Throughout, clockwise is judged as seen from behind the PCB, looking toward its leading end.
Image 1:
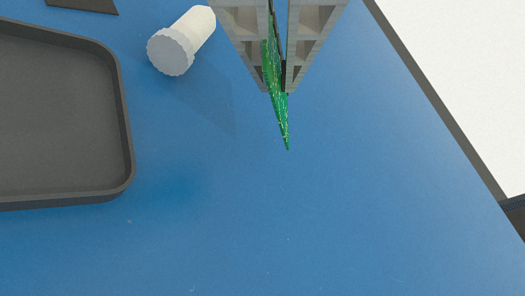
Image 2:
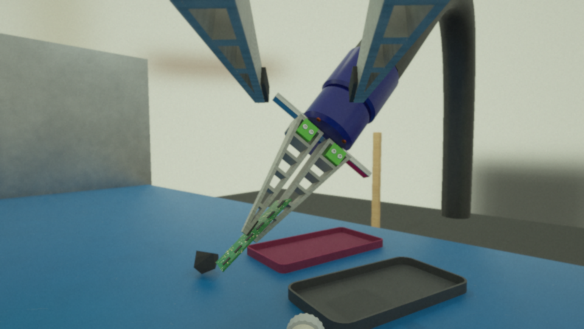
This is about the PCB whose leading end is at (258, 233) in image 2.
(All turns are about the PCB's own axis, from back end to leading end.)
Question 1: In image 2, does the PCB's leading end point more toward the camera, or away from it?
toward
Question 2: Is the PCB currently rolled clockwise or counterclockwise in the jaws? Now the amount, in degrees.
counterclockwise, 8 degrees
